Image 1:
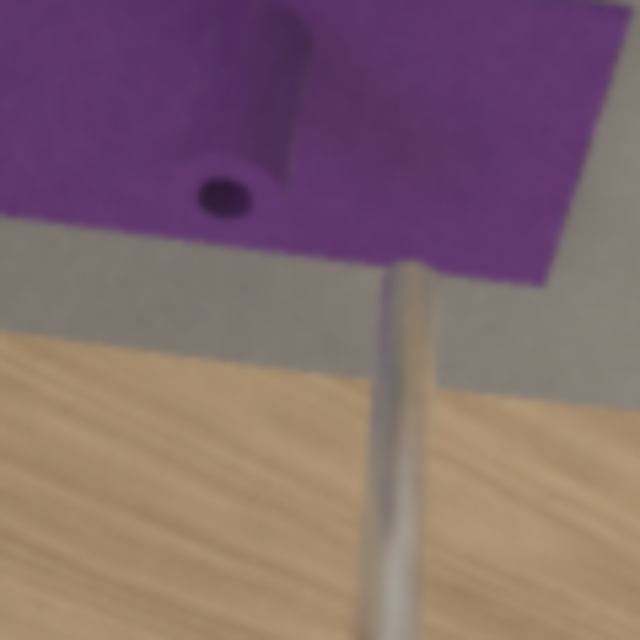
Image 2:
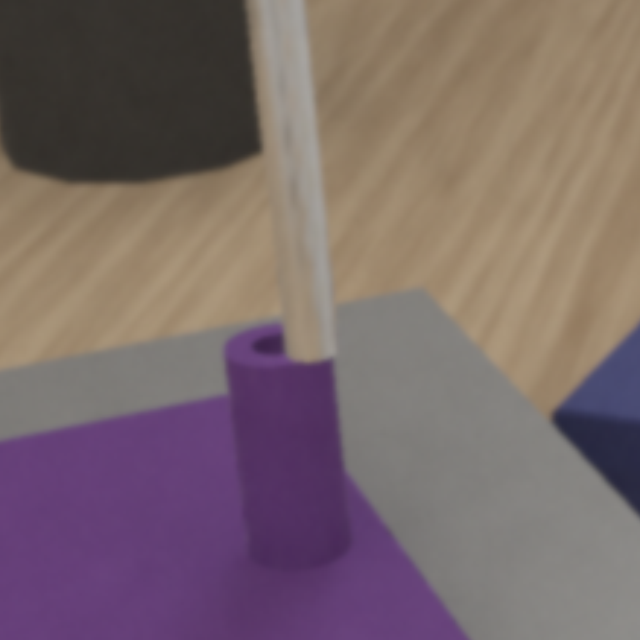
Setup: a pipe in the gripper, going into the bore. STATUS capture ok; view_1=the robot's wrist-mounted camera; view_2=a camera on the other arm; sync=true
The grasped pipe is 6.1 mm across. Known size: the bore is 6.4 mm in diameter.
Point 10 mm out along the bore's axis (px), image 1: (210, 268)
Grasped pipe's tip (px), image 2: (312, 350)
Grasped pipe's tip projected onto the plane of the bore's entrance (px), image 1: (414, 229)
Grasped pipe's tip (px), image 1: (410, 281)
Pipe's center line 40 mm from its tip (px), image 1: (387, 627)
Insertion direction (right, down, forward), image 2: [0.04, 0.91, 0.41]
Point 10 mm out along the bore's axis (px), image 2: (268, 267)
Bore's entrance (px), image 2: (277, 344)
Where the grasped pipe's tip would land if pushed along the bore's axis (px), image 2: (319, 410)
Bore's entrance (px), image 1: (224, 199)
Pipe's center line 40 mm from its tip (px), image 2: (276, 6)
